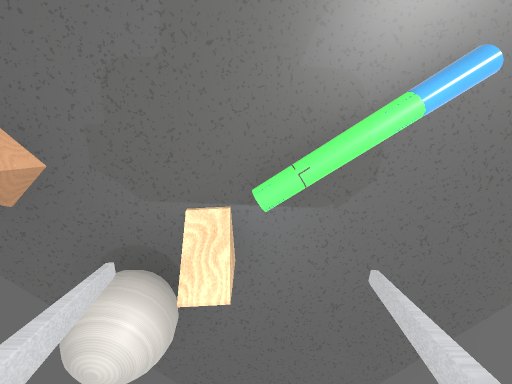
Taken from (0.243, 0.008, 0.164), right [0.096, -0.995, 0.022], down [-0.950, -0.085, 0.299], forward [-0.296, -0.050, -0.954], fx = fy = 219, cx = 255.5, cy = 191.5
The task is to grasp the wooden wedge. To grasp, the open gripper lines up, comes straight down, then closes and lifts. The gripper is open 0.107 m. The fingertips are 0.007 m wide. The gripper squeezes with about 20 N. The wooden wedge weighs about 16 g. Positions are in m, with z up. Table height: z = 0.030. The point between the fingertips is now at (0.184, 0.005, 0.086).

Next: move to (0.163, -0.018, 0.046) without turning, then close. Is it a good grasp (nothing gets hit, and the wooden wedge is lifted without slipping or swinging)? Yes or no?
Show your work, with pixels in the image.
Open fingertips: (194, 258) and (363, 263)
Their height above the table: 0.016 m
Way in: a finger hits the wooden wedge at (187, 276).
Answer: No
